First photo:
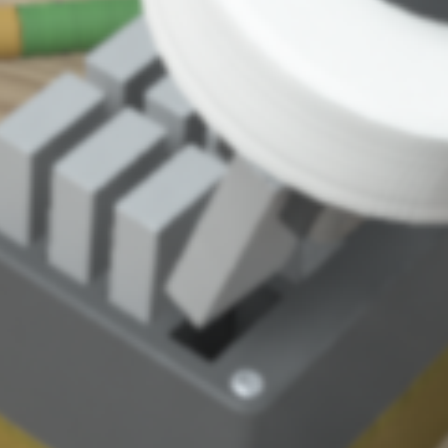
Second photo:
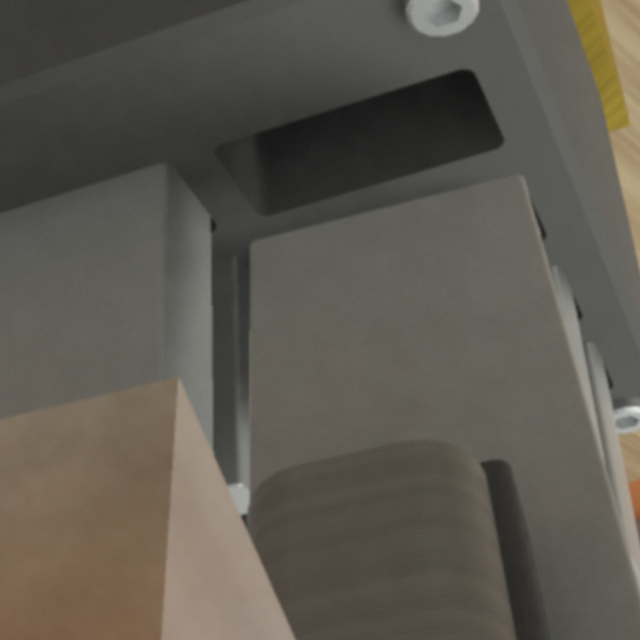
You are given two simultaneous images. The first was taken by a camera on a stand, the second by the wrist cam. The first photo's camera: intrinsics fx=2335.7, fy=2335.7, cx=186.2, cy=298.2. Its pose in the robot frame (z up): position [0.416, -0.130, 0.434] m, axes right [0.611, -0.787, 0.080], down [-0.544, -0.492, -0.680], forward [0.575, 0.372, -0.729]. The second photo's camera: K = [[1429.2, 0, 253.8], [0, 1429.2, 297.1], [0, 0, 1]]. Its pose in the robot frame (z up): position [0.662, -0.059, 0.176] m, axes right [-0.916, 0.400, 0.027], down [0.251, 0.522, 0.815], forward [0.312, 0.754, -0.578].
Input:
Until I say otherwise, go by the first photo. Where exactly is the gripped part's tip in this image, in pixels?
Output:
(224, 276)

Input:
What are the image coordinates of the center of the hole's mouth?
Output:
(226, 315)

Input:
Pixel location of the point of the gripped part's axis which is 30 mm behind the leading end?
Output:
(266, 203)

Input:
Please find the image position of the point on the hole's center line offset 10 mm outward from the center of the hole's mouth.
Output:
(230, 281)

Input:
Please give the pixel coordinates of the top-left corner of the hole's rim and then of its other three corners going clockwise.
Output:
(165, 335), (240, 268), (286, 296), (211, 365)

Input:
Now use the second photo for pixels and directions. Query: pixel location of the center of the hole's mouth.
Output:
(359, 146)

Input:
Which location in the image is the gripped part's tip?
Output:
(397, 255)

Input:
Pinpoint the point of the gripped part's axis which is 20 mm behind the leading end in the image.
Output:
(418, 406)

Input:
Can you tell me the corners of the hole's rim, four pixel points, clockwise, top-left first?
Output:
(210, 147), (471, 65), (507, 146), (260, 218)

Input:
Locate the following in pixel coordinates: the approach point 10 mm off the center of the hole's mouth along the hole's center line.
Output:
(367, 231)

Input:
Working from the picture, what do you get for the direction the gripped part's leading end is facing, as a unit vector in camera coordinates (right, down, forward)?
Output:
[0.00, -0.60, 0.80]

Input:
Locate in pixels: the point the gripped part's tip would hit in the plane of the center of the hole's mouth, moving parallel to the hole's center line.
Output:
(385, 139)

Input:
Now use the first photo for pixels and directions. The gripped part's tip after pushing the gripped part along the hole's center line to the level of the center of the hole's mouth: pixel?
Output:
(218, 322)

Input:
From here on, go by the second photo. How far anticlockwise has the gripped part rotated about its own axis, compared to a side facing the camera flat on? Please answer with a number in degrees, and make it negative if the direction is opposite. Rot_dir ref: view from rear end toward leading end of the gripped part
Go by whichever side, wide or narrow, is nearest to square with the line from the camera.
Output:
7

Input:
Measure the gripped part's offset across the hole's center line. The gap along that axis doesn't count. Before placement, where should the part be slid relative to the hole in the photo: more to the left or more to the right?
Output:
It should be slid more to the left.

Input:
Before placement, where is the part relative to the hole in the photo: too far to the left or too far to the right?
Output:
It's too far to the right.

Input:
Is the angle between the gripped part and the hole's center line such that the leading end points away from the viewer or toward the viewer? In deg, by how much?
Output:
away, 18°

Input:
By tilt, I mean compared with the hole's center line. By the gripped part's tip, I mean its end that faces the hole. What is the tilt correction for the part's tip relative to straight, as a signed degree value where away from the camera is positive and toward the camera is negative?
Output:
-18°

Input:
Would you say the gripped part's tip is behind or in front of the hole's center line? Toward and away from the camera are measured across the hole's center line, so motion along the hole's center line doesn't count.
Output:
in front

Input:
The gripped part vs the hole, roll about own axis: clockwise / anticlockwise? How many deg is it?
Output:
clockwise, 7°

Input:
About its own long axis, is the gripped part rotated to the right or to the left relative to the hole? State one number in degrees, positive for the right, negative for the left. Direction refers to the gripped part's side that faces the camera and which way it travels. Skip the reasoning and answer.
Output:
7

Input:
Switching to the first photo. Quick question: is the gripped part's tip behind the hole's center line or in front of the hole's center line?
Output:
in front

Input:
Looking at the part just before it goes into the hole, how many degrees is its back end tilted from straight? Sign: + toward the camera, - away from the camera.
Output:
+14°
